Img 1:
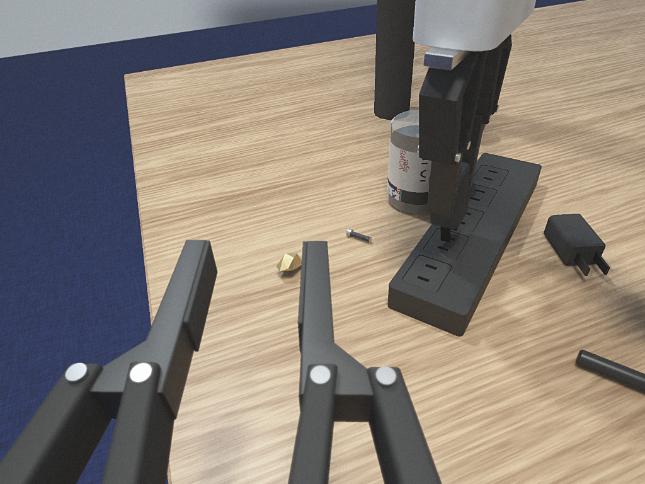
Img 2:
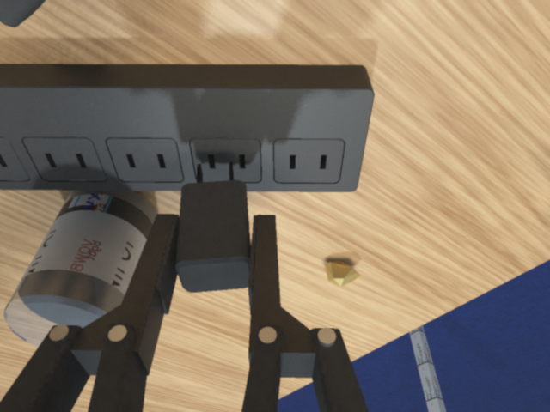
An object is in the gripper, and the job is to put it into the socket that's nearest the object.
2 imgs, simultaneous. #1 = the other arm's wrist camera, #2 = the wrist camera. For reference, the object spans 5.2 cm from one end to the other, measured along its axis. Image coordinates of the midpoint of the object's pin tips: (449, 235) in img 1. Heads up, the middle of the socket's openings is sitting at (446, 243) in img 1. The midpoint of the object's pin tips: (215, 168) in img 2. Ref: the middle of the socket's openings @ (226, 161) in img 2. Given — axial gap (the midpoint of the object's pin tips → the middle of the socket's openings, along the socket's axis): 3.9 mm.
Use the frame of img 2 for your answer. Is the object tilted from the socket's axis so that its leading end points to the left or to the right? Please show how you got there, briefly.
Leading end at (215, 168)
50 mm back along its center line: (215, 271)
If it were straight, that would be at (197, 264)
The difference has a component of 19.8 px to the right
At about 3.1 px/mm, that's 19.8 / 3.1 = 6.4 mm
Its rear end leans asin(6.4 / 50) = 7° that way, so its leading end points to the left
=> Left
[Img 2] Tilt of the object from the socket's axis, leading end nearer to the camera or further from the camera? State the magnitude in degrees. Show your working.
If it were straight, the object would be seen about 39° from end-on
It's seen about 43° from end-on
Its rear end leans 43 - 39 = 4° further from the camera, so its leading end points nearer to the camera
=> 4 degrees nearer
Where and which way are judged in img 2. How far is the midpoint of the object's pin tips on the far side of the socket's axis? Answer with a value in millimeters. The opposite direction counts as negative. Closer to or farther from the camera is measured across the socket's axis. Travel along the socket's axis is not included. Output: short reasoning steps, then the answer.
Img 2: leading end at (215, 168), socket at (226, 161)
Img 1: leading end at (449, 235), socket at (446, 243)
Let g be the gap along the axis, d the offset away from img 2's camera, and s the offset to the right in img 2
s ≈ -4.0 mm
In img 2 it looks 3.4 mm out along the axis: 0.61 g + 0.79 d + 0.02 s = 3.4
In img 1 it looks 0.8 mm across the axis (right is positive): -0.88 d - 0.47 s = 0.8
Solving: g = 4.1 mm, d = 1.2 mm
=> 1.2
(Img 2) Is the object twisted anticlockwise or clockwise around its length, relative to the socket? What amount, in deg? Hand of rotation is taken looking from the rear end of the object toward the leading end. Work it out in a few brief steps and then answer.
Across its leading end, its midline runs from (198, 169) to (233, 166)
Matched to the socket, that would run from (198, 169) to (233, 166)
So it's rolled about 0°
=> 0 degrees
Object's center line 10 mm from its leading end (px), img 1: (449, 224)
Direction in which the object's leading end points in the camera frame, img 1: [0.18, 0.73, 0.65]
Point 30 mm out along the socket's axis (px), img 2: (218, 211)
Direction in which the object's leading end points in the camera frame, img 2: [-0.10, -0.76, 0.64]
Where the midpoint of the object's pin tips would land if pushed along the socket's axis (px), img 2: (216, 162)
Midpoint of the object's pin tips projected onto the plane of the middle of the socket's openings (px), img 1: (448, 239)
